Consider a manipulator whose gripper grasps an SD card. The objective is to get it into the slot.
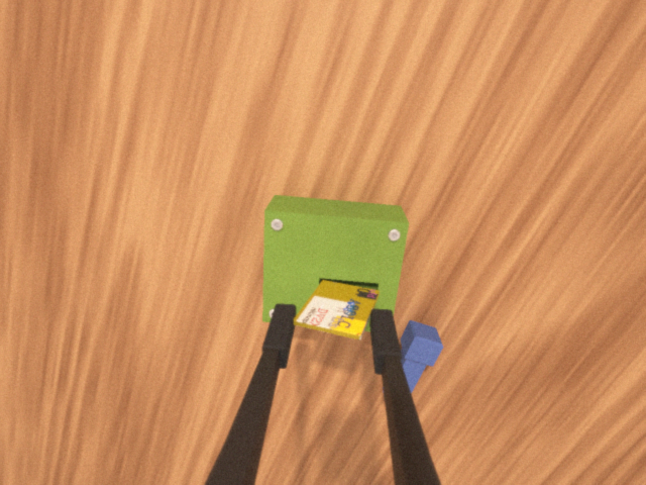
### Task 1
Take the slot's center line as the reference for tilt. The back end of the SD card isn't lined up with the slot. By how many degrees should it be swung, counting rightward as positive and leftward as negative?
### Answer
+16°

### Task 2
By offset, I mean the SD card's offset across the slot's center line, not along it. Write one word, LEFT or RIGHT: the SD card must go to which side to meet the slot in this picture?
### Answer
LEFT

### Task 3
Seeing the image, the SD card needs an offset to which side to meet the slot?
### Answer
The left

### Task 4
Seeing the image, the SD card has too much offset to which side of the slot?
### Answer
The right

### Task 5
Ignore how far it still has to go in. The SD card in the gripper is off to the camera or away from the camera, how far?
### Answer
To the camera, 5 mm.

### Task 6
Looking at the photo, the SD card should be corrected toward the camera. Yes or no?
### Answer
No

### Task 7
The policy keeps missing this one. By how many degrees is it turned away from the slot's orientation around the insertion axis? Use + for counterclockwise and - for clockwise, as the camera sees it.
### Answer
3°
